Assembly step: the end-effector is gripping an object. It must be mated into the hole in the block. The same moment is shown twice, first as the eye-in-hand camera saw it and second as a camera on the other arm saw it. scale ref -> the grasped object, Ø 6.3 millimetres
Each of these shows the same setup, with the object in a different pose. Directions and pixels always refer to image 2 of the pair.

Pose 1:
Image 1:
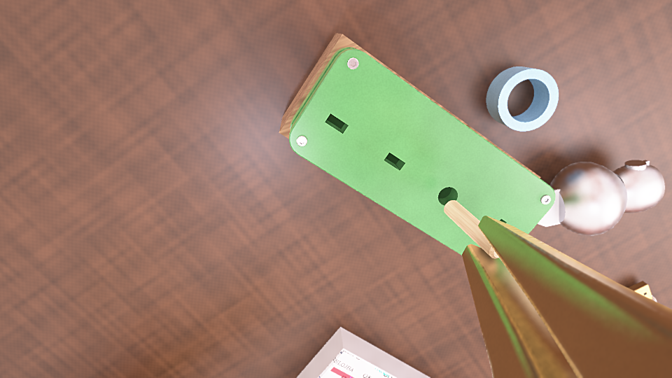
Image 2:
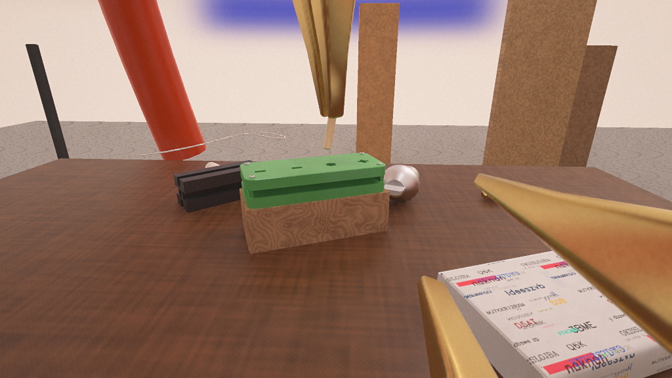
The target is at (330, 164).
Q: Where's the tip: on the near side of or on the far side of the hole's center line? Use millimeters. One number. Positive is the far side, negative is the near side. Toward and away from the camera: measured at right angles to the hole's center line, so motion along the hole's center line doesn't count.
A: -2.1
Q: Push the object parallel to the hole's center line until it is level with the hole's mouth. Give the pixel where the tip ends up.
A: (327, 165)

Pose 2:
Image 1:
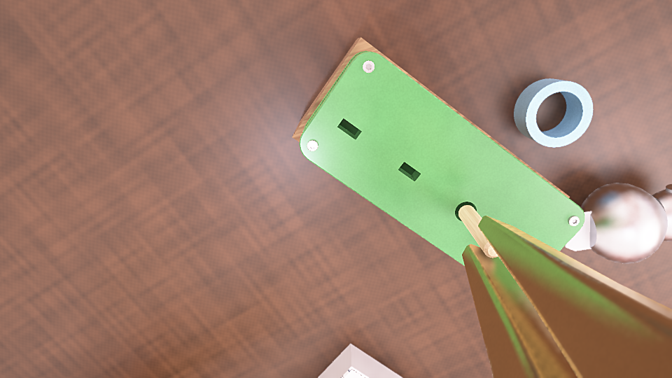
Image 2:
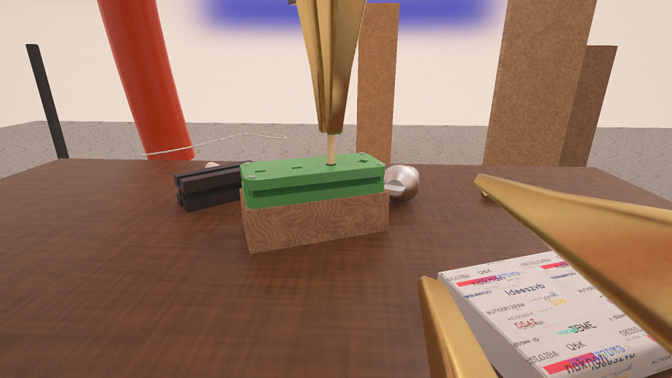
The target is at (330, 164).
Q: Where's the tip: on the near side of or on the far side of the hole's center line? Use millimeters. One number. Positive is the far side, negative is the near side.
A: 0.0
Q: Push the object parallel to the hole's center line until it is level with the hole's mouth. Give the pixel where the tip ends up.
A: (330, 164)

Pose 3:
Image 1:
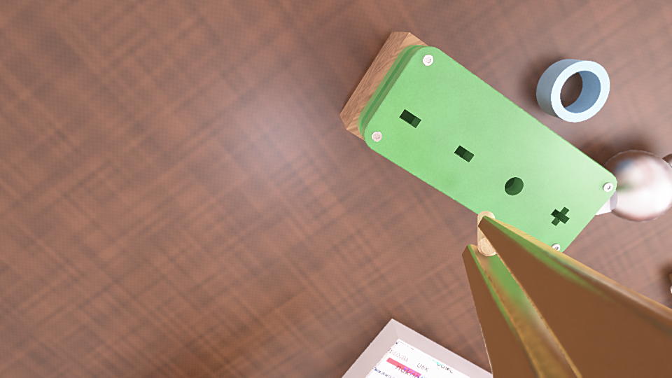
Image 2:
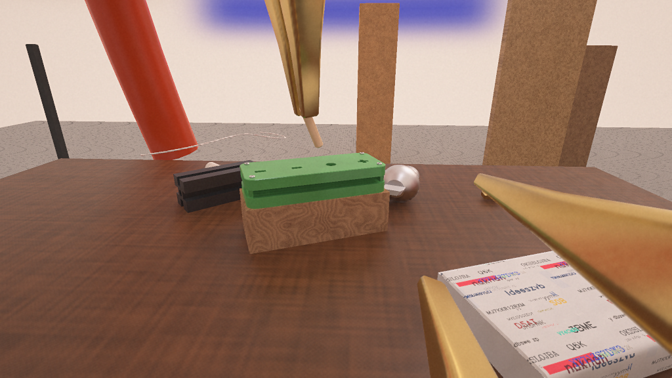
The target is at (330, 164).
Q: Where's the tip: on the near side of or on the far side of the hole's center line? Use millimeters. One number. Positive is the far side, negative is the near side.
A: -18.4
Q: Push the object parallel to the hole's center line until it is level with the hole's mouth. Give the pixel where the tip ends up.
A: (319, 171)

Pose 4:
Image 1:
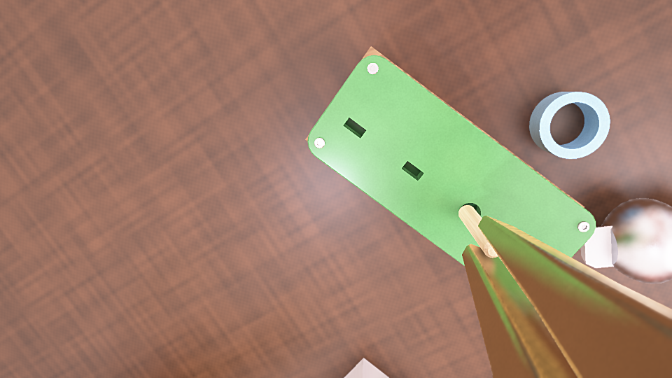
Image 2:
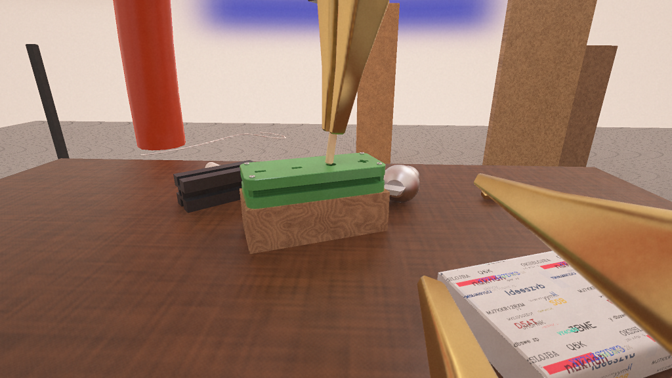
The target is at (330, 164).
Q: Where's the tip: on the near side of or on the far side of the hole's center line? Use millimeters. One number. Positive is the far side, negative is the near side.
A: -0.9
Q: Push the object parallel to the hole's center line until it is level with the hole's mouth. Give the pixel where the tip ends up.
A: (328, 164)
